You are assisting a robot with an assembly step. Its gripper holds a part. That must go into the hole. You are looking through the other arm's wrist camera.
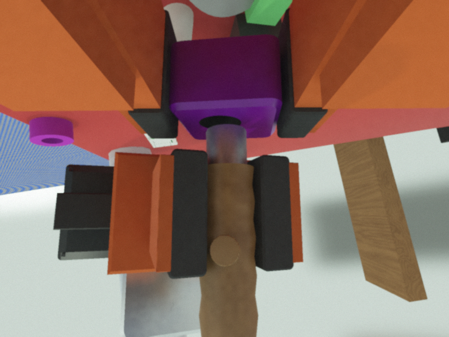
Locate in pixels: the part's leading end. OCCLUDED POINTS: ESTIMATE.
[226, 130]
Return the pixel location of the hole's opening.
[220, 123]
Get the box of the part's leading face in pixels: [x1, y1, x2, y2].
[207, 124, 245, 136]
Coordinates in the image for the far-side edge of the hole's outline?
[220, 129]
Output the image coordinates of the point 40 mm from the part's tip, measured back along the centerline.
[228, 302]
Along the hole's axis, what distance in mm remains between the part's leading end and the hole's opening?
2 mm
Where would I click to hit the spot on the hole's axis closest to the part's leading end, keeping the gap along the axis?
[220, 131]
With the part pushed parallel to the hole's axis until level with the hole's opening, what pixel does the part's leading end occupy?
[226, 122]
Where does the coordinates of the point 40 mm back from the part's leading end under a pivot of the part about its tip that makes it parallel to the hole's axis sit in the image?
[227, 301]
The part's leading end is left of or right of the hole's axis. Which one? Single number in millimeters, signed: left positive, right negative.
-2
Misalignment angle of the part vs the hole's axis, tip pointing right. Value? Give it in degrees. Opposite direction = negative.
0
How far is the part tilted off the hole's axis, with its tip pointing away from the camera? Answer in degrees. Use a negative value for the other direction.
1
